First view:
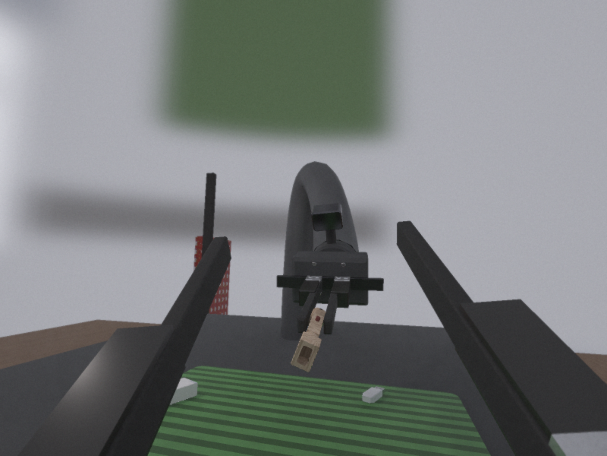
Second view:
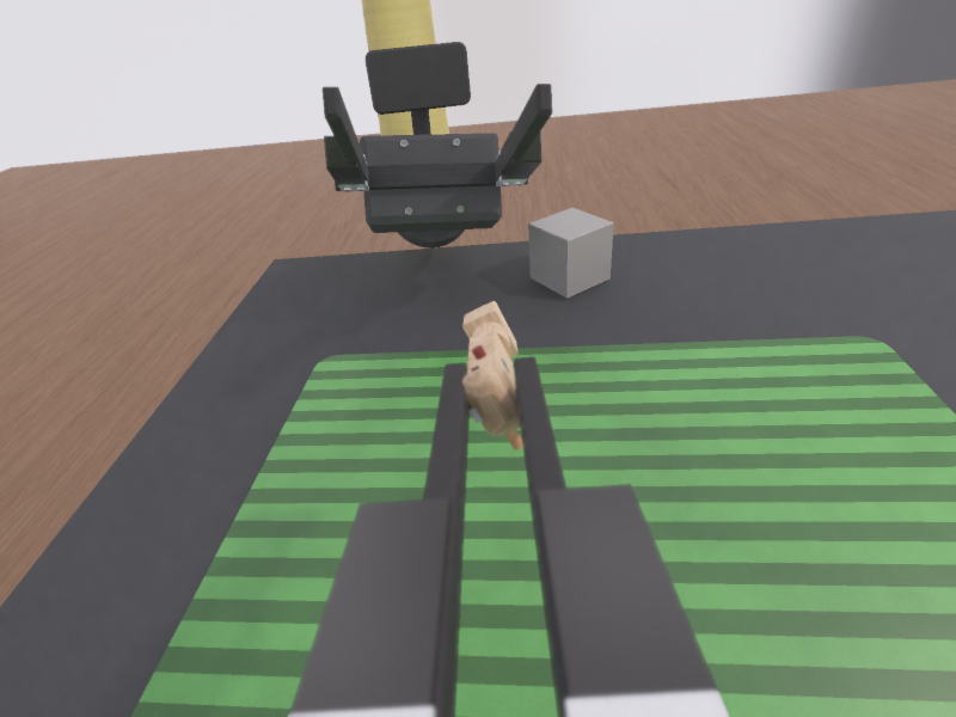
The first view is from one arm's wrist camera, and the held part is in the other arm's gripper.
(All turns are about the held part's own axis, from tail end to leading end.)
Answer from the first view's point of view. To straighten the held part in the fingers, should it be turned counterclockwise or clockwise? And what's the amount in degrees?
counterclockwise, 21.9°
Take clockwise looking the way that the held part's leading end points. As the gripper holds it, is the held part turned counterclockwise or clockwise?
counterclockwise
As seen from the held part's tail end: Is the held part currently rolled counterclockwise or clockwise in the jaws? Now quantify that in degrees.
counterclockwise, 21.9°
